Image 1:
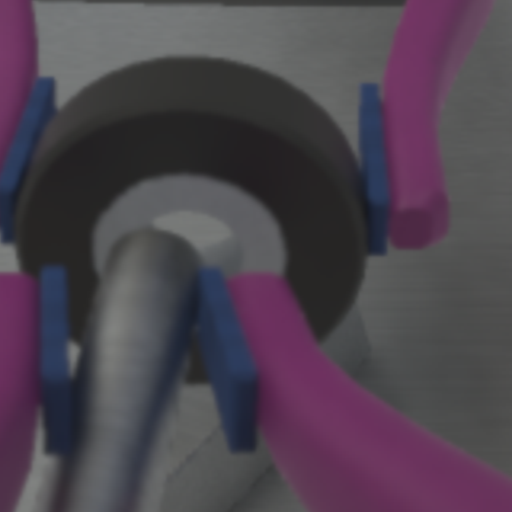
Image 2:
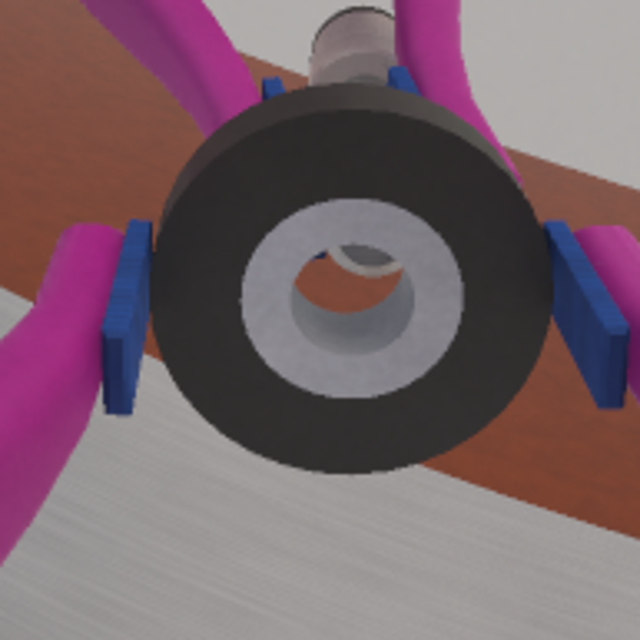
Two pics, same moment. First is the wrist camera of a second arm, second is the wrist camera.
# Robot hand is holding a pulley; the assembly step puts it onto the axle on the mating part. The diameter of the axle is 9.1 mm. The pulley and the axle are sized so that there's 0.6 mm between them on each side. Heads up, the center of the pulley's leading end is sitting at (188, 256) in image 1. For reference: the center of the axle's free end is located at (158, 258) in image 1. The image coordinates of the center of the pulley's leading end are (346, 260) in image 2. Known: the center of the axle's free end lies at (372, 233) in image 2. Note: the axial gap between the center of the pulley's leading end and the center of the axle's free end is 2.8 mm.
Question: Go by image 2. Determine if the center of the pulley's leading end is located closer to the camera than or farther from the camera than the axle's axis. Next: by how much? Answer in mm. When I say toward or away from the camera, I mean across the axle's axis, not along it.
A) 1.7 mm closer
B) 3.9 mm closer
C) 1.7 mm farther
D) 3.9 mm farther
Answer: C
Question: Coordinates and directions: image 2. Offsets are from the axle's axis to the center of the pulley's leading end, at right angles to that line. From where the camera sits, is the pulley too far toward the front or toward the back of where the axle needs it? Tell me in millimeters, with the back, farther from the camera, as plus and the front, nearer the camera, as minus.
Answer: +1.7 mm
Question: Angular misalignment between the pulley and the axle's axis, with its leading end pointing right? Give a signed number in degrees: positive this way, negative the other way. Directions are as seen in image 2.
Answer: -3
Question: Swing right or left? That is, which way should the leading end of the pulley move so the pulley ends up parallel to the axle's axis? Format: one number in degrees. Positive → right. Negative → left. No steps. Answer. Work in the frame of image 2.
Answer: +3
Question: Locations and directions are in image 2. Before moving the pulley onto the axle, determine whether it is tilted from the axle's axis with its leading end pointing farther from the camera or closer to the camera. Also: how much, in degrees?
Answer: 4° closer
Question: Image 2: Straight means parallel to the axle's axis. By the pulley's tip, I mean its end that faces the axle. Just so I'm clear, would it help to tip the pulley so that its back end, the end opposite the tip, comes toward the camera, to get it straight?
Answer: Yes
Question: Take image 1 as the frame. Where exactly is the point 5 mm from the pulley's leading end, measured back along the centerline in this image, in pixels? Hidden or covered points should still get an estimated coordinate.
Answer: (192, 227)
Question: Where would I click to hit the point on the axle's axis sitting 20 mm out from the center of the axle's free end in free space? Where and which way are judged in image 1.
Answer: (187, 140)
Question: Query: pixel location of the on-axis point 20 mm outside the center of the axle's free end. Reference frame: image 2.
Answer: (376, 304)
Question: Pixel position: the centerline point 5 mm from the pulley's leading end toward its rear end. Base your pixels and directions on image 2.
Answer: (349, 281)
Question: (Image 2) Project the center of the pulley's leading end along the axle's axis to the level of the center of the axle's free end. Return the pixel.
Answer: (346, 251)
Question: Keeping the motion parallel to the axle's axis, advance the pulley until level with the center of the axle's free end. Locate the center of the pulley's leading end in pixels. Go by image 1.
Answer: (184, 274)
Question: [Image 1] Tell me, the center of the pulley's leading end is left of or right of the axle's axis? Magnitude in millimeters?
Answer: 2.7 mm right
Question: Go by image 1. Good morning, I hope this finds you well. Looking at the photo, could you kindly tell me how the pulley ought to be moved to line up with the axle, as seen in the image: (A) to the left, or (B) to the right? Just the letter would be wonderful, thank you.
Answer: A
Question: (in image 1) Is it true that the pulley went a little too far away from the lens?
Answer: Yes
